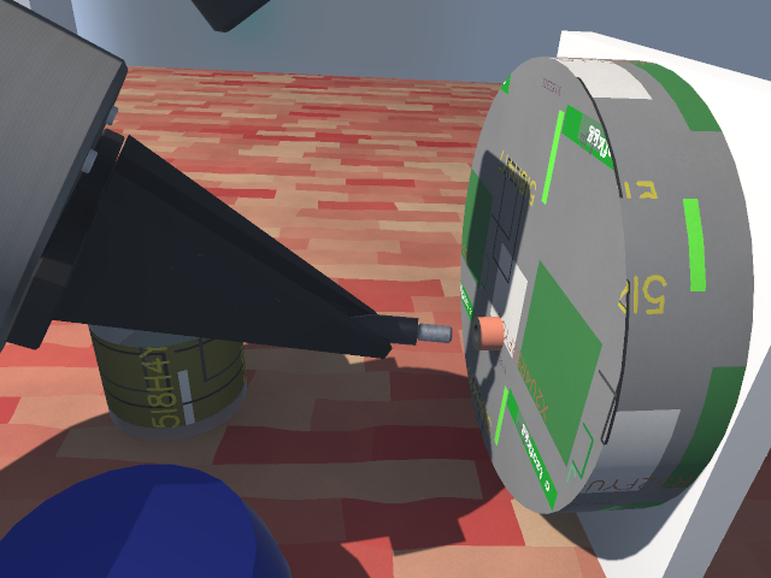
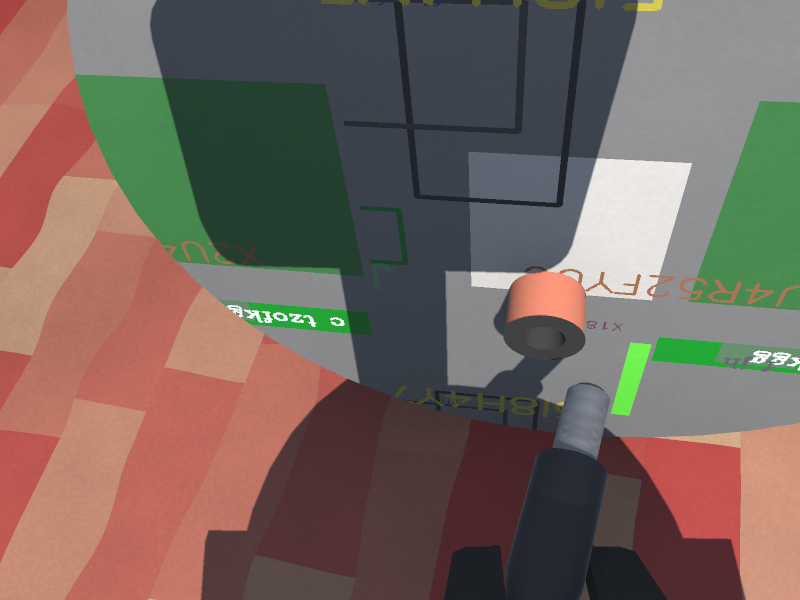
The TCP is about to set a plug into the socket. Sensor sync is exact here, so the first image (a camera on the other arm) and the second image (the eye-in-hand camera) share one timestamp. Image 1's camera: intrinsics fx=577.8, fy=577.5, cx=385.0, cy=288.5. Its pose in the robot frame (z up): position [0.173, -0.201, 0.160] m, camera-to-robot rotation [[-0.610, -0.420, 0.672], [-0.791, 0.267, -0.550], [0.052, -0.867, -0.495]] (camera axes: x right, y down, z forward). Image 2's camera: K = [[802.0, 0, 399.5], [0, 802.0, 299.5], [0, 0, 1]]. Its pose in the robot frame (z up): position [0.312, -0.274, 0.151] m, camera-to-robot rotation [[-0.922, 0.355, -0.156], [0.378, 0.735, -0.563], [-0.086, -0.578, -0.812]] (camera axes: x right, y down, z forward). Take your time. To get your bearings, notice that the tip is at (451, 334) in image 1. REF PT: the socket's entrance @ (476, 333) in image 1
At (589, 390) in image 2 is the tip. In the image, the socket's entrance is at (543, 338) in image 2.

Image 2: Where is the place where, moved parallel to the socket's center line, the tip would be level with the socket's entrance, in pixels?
(591, 326)
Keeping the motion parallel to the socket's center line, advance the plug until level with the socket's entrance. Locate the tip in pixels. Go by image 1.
(482, 334)
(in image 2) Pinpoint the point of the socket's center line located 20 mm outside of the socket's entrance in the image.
(534, 469)
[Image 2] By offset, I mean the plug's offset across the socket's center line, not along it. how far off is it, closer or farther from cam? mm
closer, 4 mm
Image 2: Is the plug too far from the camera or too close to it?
Too close to the camera, by 4 mm.
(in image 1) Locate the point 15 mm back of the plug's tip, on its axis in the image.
(404, 330)
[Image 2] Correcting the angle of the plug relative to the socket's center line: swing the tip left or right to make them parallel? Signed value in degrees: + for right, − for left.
-10
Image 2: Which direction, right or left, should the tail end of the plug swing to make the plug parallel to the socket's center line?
right
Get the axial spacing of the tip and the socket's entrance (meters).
0.010 m
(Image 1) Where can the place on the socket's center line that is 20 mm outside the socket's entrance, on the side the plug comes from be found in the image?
(416, 334)
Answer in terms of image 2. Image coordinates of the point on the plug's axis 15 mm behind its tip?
(564, 496)
